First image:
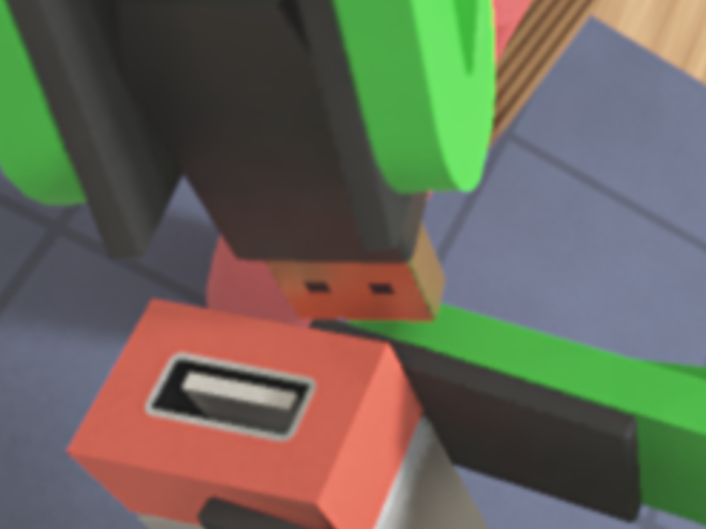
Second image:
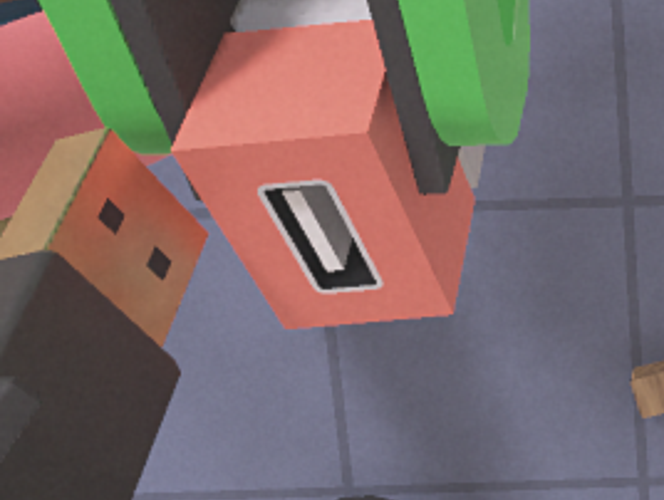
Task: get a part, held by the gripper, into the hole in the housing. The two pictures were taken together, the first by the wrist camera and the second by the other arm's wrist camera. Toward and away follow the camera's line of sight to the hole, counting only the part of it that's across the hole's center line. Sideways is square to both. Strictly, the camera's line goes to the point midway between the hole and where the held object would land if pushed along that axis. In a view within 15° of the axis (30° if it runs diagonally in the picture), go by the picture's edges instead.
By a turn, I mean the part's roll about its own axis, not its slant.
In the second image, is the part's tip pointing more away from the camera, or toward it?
Away

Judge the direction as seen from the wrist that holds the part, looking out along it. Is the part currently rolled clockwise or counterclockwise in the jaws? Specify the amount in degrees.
4° clockwise

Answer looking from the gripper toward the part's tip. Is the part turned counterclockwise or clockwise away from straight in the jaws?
Clockwise
